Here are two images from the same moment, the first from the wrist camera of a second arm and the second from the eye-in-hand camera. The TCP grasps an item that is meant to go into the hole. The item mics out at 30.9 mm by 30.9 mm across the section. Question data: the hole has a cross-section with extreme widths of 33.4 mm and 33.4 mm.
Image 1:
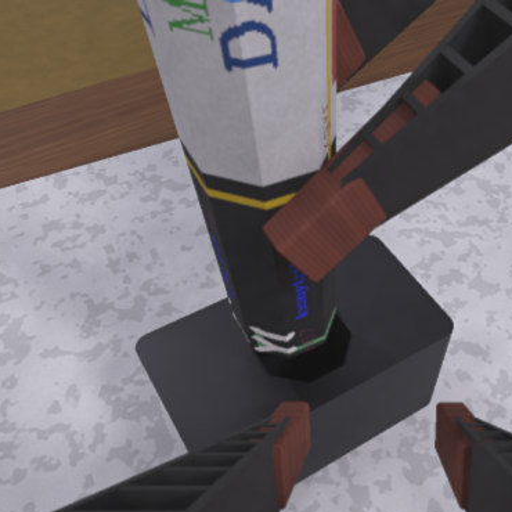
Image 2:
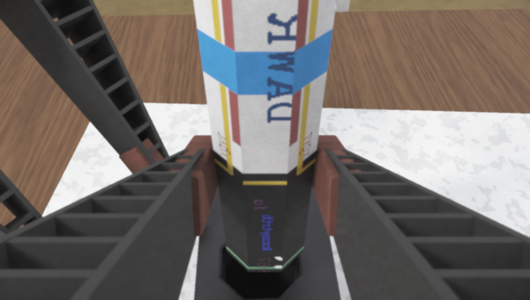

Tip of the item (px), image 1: x=286, y=317
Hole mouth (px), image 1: x=302, y=338
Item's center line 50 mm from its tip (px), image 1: x=265, y=180
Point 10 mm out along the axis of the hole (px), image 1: x=299, y=321
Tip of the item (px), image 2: x=264, y=237
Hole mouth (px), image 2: x=260, y=260
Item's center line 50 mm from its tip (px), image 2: x=264, y=157
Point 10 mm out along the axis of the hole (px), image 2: x=260, y=247
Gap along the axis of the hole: 12 mm
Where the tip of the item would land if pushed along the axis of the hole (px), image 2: x=264, y=253
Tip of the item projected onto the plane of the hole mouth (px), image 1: x=291, y=338
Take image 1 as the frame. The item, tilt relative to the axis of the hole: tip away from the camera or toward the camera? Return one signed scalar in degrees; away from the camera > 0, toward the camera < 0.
-1
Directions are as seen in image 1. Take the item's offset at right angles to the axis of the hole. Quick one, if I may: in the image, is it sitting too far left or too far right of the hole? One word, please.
left
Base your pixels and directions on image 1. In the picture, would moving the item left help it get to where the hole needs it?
No
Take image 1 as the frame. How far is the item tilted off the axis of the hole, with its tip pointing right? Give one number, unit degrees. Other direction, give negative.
-3
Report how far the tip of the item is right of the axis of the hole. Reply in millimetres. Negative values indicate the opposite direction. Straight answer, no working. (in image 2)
2
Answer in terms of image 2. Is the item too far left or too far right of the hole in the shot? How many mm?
Right, 2 mm
